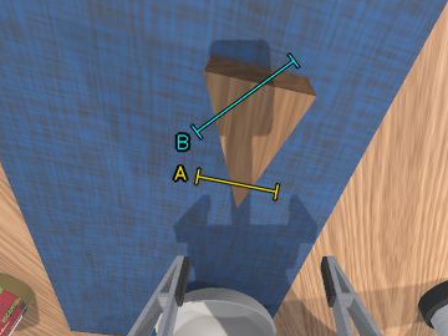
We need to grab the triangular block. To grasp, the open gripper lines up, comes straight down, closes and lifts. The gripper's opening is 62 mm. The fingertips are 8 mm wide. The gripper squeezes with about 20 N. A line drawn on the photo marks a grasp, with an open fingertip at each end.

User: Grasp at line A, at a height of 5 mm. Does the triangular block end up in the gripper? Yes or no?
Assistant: Yes
